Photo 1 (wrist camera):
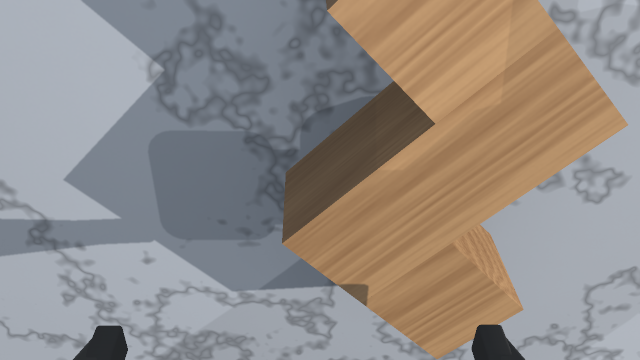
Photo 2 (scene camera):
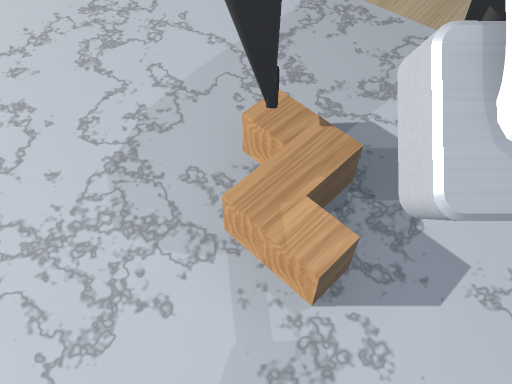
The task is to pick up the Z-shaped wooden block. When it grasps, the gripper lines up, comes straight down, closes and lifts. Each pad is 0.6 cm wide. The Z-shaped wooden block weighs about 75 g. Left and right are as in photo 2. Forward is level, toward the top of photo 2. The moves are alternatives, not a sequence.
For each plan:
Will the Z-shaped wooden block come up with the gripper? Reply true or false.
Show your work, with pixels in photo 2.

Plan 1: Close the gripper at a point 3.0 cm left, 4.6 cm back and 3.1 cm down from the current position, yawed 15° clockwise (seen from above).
Open fingertips: [220, 193] and [374, 228]
Their height above the table: 1.4 cm
Way in: clear.
The fingers overlap it by 1.7 cm from their tips.
Width at the pads: 3.9 cm
Once gripped, the pads press on it about 25° from head-on.
Weight: about 75 g
Center of mass: [293, 187], 1.4 cm horizontally from the middle of where it's gripped
The pads can hold that.
Answer: true

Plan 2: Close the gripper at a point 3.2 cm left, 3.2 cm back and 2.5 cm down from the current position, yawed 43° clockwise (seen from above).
Open fingertips: [237, 140] and [357, 226]
Their height above the table: 2.1 cm
Way in: clear.
The fingers overlap it by 1.0 cm from their tips.
Width at the pads: 2.8 cm
Once gripped, the pads press on it head-on.
Weight: about 75 g
Center of mass: [293, 187], 0.0 cm horizontally from the middle of where it's gripped
The pads can hold that.
Answer: true

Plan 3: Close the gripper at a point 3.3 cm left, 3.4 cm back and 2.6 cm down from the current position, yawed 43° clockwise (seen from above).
Open fingertips: [235, 145] and [354, 231]
Their height above the table: 1.9 cm
Way in: clear.
The fingers overlap it by 1.2 cm from their tips.
Width at the pads: 2.8 cm
Once gripped, the pads press on it head-on.
Weight: about 75 g
Center of mass: [293, 187], 0.2 cm horizontally from the middle of where it's gripped
The pads can hold that.
Answer: true

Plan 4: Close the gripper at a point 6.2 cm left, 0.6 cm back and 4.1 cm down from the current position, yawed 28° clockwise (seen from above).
Open fingertips: [177, 136] and [300, 189]
Their height above the table: 0.4 cm
Way in: a finger hits the Z-shaped wooden block at [310, 167].
Answer: false

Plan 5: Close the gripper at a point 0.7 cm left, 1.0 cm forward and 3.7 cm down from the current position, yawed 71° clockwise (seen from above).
Open fingertips: [304, 92] and [362, 189]
Their height above the table: 0.9 cm
Way in: clear.
The fingers overlap it by 2.2 cm from their tips.
They only catch its edge, so the first finger pushes it aside.
Answer: false

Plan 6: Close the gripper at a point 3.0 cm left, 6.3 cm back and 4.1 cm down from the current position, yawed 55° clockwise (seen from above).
Open fingertips: [251, 194] and [350, 310]
Their height above the table: 0.4 cm
Way in: clear.
The fingers overlap it by 2.7 cm from their tips.
Width at the pads: 6.3 cm
Once gripped, the pads press on it about 15° from head-on.
Weight: about 75 g
Center of mass: [293, 187], 2.4 cm horizontally from the middle of where it's gripped
The pads can hold that.
Answer: true

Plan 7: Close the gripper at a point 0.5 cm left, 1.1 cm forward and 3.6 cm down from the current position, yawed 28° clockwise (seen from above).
Open fingertips: [272, 111] and [398, 160]
Their height above the table: 0.9 cm
Way in: clear.
The fingers overlap it by 2.1 cm from their tips.
They meet a corner or a slope.
That's too steep for friction to hold.
Answer: false

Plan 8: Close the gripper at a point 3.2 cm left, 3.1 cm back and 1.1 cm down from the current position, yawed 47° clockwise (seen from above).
Open fingertips: [240, 118] and [357, 212]
Their height above the table: 3.5 cm
Way in: clear.
Between the pads: nothing. They close 0.4 cm short of it.
Answer: false
